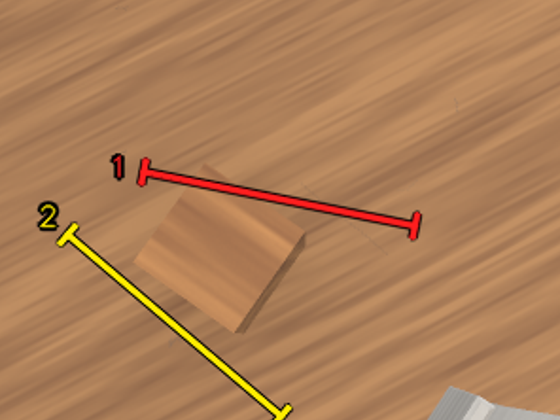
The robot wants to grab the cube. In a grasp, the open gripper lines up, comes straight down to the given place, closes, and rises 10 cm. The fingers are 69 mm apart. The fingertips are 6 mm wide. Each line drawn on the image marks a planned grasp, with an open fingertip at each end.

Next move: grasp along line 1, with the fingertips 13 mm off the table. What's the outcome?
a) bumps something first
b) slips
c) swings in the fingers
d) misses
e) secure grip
b
